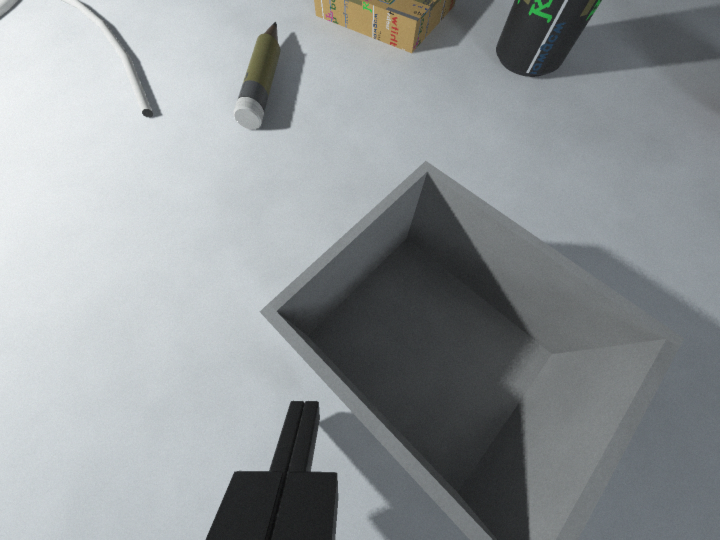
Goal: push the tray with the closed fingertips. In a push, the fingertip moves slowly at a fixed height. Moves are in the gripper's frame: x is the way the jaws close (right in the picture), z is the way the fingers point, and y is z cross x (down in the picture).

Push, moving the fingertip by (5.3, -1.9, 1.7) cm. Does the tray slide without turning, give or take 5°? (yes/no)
yes
